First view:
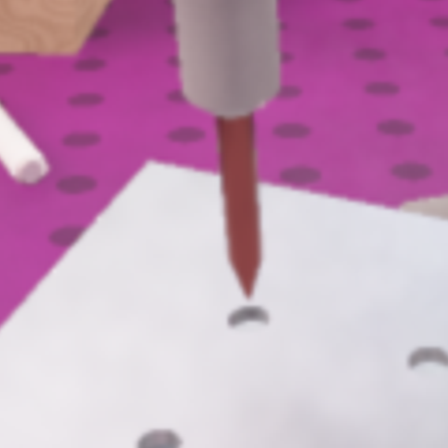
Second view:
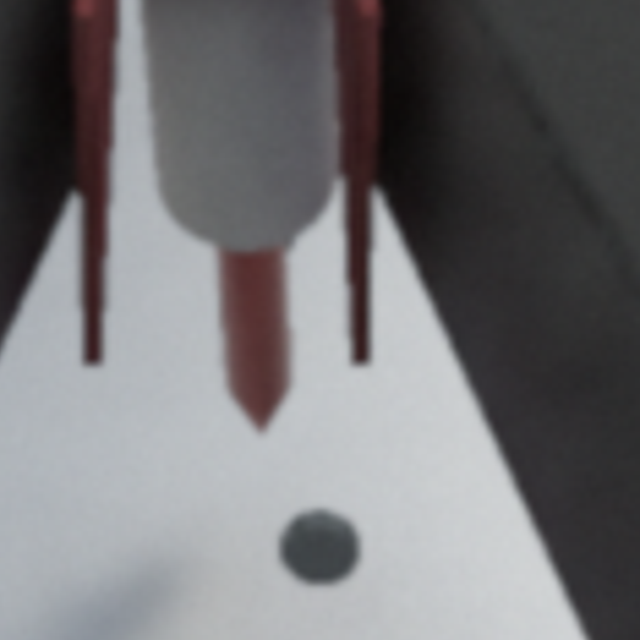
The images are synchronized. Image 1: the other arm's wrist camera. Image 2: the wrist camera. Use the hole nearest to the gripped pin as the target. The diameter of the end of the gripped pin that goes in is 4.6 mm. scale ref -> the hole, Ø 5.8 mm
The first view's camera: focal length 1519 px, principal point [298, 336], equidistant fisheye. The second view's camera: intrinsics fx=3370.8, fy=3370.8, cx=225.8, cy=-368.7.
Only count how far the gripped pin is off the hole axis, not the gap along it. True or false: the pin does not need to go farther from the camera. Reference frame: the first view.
False
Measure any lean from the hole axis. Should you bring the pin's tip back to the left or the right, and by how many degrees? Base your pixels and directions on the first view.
The right, 2°
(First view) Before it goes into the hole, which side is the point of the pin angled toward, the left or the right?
It's angled toward the left.
